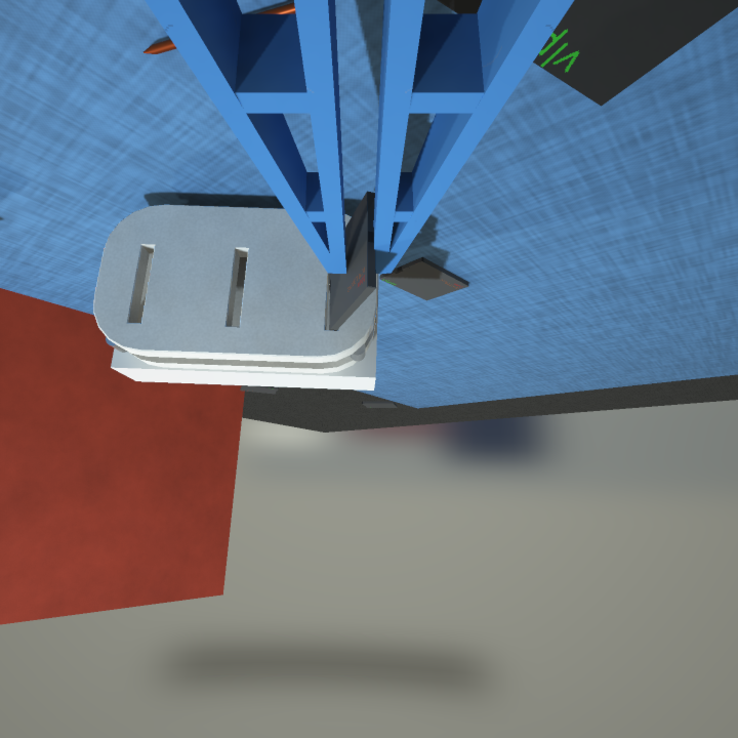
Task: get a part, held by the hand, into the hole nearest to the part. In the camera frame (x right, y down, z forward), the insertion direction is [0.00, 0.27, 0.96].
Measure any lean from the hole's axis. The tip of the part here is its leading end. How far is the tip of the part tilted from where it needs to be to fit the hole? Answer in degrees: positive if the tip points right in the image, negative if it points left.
-18°
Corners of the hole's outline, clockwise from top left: (329, 251), (342, 252), (337, 330), (324, 329)
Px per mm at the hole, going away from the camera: 3.0
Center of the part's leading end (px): (333, 290)
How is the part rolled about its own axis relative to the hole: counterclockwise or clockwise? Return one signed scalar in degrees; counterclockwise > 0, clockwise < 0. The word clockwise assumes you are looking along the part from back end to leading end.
2
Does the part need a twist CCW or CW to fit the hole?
It needs a 2° twist CW.
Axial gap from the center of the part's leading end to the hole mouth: 8.4 mm
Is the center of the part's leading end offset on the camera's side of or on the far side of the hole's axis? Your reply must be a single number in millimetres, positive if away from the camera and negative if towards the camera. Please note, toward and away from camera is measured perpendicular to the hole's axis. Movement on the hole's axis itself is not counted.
-4.1
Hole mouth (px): (333, 289)
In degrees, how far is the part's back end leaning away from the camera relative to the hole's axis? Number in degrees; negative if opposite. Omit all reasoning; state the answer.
-4
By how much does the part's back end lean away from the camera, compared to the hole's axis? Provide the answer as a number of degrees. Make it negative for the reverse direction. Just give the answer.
-4
